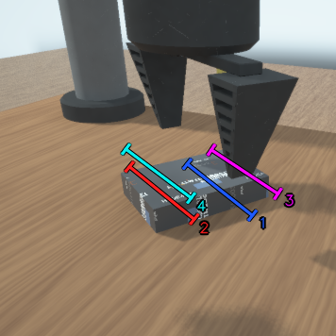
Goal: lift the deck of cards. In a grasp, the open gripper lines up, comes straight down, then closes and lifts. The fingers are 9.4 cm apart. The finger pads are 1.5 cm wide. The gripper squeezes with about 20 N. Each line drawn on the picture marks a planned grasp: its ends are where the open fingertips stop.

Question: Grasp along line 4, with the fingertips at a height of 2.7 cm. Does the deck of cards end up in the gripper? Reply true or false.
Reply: false
